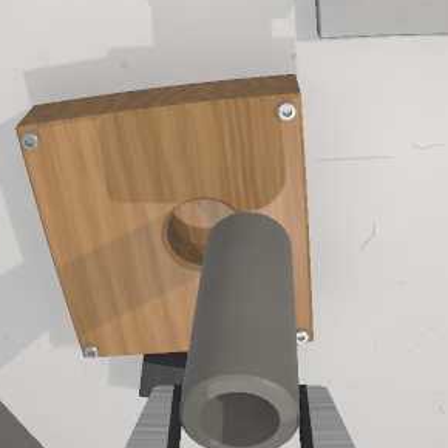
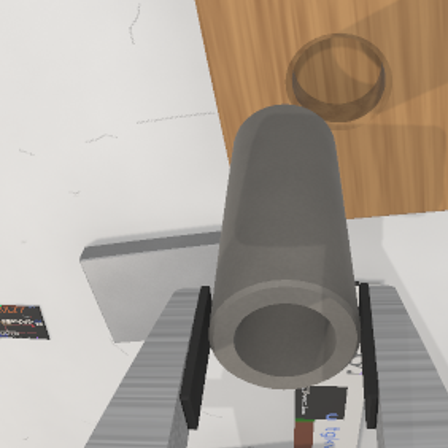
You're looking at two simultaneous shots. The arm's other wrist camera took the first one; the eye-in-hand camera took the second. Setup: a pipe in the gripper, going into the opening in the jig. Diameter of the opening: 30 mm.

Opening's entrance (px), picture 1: [204, 236]
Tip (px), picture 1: [248, 250]
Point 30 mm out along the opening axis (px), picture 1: [200, 280]
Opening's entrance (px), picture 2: [339, 83]
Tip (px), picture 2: [284, 150]
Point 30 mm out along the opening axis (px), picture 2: [342, 123]
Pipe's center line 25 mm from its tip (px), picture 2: [284, 196]
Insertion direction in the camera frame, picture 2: [-0.01, -0.66, 0.75]
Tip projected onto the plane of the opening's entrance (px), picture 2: [287, 113]
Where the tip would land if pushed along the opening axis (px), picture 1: [247, 212]

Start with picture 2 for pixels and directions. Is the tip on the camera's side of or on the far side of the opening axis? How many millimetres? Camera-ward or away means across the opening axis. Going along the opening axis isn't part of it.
10.7 mm to the far side

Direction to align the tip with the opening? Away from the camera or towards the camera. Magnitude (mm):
10.7 mm towards

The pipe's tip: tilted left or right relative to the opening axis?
Left

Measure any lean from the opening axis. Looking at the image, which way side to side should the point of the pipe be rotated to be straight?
Right

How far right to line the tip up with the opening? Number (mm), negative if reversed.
16.3

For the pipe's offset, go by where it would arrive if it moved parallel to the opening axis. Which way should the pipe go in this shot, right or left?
It should go right.
